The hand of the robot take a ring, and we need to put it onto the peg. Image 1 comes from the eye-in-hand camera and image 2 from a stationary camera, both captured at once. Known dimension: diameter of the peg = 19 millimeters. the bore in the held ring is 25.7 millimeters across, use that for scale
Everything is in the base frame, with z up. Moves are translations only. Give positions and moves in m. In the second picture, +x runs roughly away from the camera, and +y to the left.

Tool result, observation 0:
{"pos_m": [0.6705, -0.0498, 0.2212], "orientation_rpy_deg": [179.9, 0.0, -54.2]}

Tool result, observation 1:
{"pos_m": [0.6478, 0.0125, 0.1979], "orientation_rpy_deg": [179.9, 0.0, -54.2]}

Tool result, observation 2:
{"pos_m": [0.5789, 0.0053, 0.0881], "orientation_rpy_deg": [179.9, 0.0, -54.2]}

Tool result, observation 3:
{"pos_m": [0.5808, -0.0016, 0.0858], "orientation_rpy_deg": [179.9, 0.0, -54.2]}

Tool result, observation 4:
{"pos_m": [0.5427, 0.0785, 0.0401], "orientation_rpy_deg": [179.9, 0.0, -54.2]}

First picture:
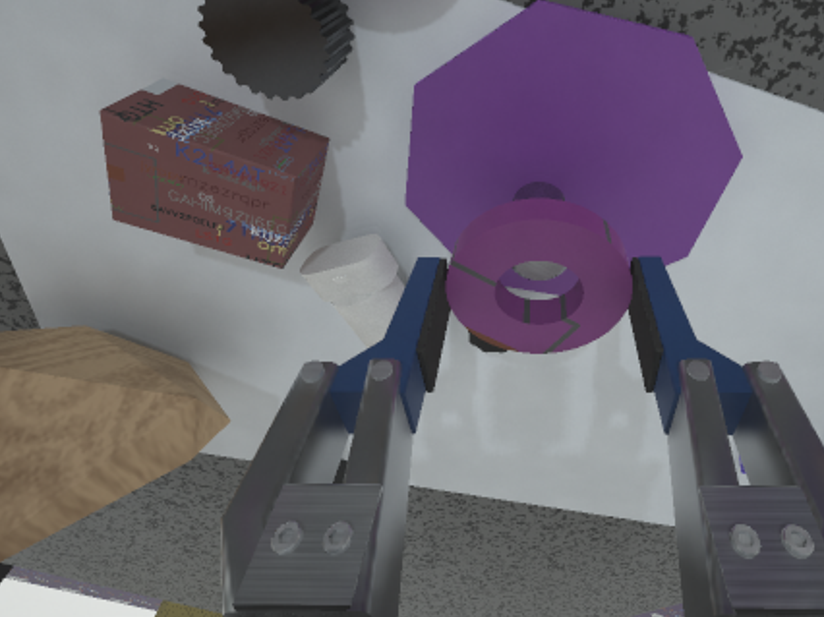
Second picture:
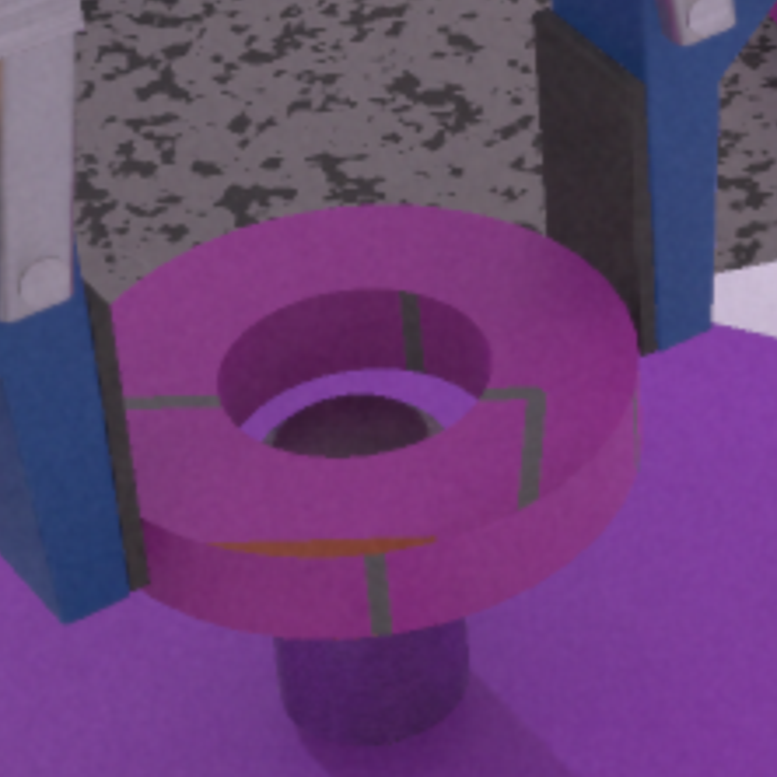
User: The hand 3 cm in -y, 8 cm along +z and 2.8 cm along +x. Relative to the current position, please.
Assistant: [0.0280, -0.0300, 0.0800]
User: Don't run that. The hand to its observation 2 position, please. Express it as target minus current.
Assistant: [0.0362, -0.0732, 0.0480]
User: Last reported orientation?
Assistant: [179.9, 0.0, -54.2]
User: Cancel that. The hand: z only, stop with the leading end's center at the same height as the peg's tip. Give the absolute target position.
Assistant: [0.5427, 0.0785, 0.0395]
